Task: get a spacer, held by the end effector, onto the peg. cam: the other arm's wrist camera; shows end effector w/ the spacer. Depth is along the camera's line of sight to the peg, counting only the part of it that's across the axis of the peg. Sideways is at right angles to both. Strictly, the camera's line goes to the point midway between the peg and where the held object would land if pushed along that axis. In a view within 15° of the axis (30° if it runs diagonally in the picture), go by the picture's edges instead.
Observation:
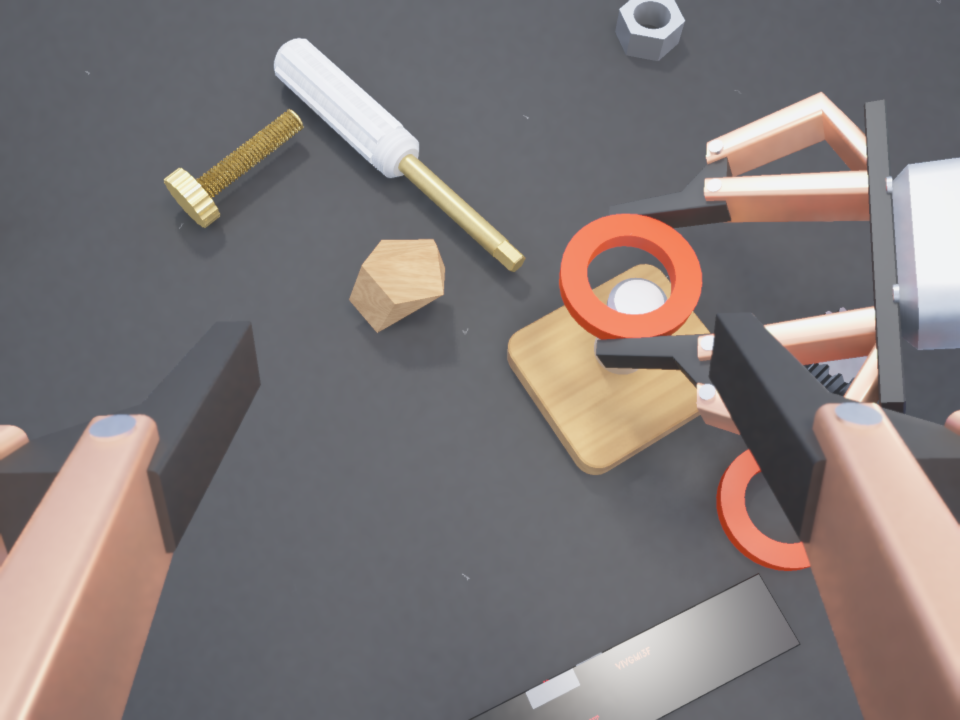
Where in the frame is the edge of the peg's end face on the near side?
(631, 322)
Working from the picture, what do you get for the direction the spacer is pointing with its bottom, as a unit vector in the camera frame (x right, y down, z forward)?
[-0.01, 0.39, 0.92]
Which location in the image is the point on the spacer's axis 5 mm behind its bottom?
(630, 276)
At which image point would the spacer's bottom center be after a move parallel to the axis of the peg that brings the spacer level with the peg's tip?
(624, 292)
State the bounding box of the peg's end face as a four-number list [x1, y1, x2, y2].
[614, 280, 664, 323]
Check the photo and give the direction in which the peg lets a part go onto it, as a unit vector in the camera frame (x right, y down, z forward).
[0.00, 0.40, 0.92]
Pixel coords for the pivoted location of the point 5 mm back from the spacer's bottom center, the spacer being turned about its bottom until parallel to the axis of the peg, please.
(630, 276)
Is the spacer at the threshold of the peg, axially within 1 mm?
no
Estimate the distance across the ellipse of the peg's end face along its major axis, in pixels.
50
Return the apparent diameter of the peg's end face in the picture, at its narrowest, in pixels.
43
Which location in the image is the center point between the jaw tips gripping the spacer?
(607, 284)
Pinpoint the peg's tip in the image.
(639, 301)
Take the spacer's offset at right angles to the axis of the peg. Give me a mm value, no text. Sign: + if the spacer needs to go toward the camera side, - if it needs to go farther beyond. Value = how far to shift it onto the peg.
1.3
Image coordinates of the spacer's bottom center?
(627, 283)
